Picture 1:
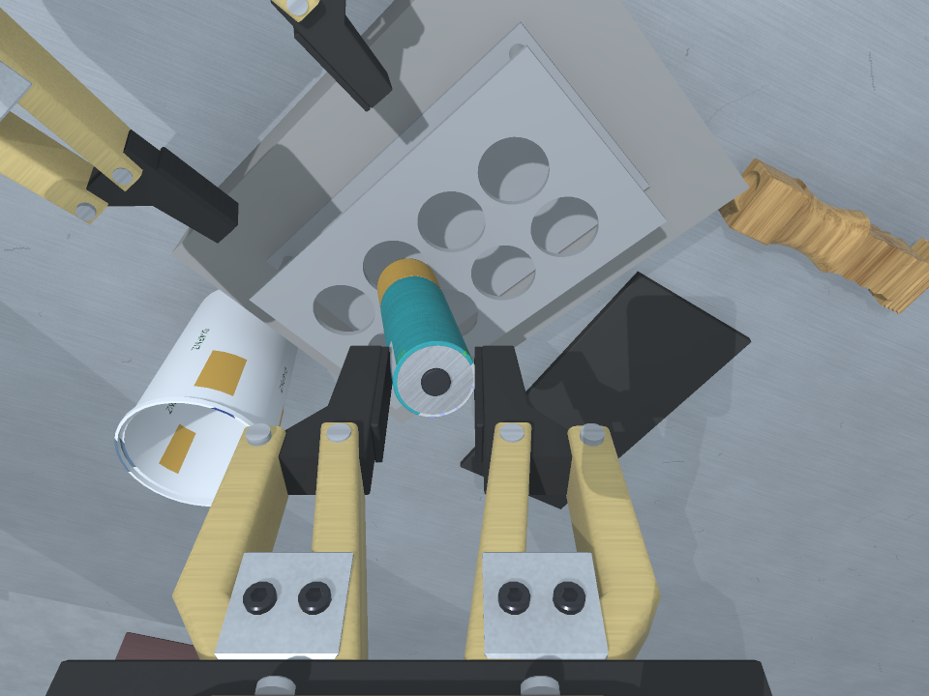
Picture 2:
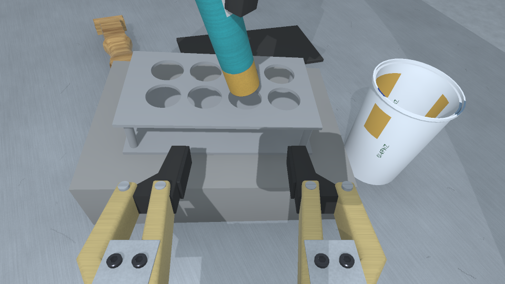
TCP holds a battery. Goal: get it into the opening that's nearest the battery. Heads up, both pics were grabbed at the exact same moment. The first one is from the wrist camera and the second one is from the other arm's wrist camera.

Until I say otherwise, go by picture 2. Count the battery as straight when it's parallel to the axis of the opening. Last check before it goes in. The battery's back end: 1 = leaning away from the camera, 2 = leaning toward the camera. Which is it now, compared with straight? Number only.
2

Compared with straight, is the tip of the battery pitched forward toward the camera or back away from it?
The tip is pitched back away from the camera.

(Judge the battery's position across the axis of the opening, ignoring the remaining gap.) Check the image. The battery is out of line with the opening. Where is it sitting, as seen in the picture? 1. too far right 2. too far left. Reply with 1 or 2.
2

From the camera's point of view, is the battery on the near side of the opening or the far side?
The far side.

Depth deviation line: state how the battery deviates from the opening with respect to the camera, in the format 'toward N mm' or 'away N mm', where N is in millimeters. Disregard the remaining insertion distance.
away 5 mm

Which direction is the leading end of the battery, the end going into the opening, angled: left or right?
right

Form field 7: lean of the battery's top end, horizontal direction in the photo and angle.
Left, 17°

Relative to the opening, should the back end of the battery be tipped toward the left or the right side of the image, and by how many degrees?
Toward the right side, 17 degrees
